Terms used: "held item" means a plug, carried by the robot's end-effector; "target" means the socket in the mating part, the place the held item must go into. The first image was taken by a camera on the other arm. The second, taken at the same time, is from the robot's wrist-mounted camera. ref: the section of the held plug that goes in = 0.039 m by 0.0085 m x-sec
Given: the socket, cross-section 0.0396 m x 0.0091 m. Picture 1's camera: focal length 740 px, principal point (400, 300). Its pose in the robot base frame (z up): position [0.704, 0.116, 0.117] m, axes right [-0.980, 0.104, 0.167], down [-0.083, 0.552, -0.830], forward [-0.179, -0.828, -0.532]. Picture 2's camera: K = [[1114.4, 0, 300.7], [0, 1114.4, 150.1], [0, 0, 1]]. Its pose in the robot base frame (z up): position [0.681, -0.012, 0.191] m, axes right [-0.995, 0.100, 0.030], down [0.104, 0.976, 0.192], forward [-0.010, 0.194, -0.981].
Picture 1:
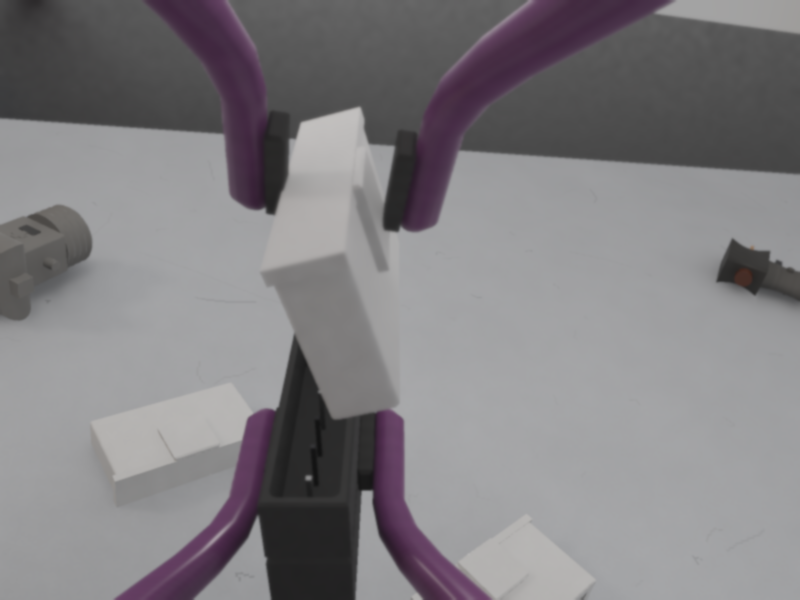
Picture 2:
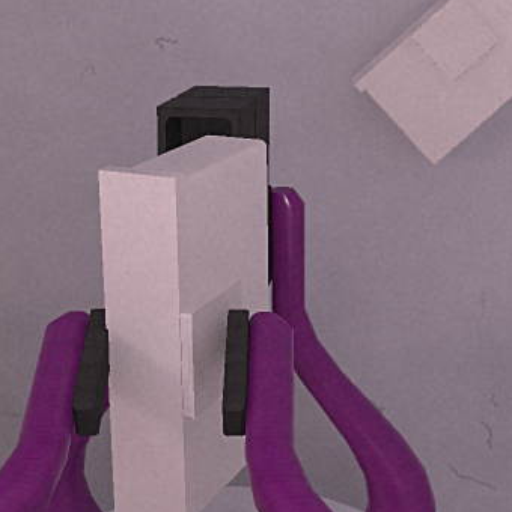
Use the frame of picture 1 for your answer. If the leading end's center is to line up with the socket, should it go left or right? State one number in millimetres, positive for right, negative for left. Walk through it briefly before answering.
Leading end at (370, 317), socket at (318, 396)
Gap along the axis ≈ 13.8 mm
Pushed straight in, it lands at (372, 394)
Its miss has a component of 54.1 px right
Scale that way ≈ 6.71 px/mm
Offset = 54.1 / 6.71 = 8.1 mm
=> -8.1
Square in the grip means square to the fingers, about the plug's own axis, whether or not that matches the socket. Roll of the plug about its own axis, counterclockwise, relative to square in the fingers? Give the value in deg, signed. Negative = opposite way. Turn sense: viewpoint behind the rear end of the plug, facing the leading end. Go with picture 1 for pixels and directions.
1
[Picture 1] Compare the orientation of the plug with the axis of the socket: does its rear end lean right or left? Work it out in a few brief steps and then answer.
Leading end at (370, 317)
20 mm back along its center line: (325, 193)
If it were straight, that would be at (367, 185)
The difference has a component of 42.1 px left
At about 8.01 px/mm, that's 42.1 / 8.01 = 5.3 mm
Its rear end leans asin(5.3 / 20) = 15° that way, so its leading end points right
=> left
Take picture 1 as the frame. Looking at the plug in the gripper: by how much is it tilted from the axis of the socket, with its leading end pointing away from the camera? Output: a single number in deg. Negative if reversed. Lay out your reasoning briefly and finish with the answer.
If it were straight, the plug would be seen about 56° from end-on
It's seen about 56° from end-on
Its rear end leans 56 - 56 = 0°
=> 0
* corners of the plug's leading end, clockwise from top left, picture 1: (348, 252), (399, 240), (400, 408), (331, 422)
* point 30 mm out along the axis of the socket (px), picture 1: (304, 214)
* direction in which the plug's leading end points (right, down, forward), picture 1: [0.26, 0.79, 0.55]
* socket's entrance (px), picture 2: (199, 260)
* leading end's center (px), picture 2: (238, 291)
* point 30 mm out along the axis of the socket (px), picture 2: (138, 335)
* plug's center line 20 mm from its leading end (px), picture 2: (156, 351)
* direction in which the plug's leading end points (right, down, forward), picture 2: [0.39, -0.21, 0.90]
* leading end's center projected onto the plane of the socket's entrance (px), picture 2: (257, 259)
